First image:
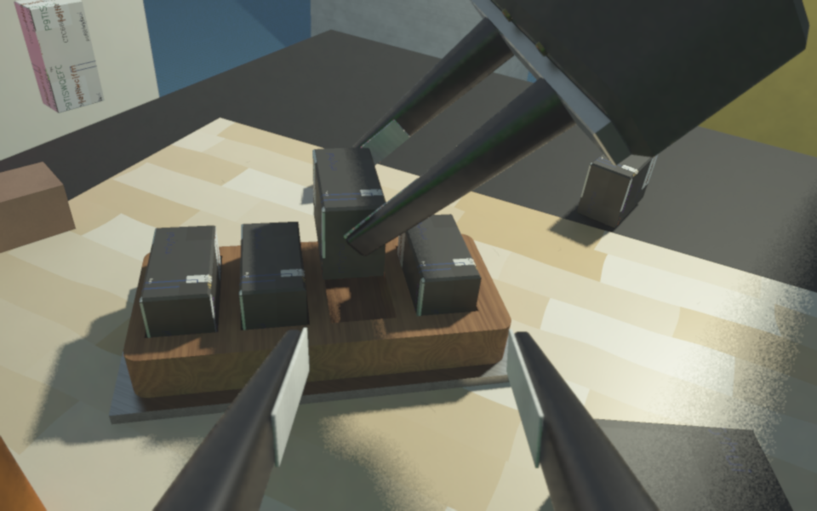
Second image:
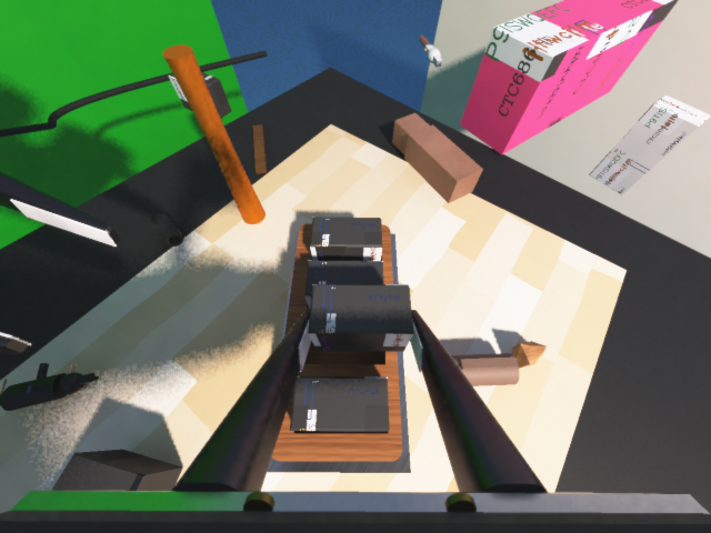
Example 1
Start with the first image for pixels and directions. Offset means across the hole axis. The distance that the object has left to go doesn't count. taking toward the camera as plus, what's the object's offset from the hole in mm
-8.6 mm
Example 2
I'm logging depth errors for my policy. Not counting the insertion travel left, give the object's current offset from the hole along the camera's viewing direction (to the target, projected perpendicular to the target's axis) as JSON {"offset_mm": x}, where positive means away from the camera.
{"offset_mm": 8.6}
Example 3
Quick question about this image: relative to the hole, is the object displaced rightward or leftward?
It's displaced leftward.
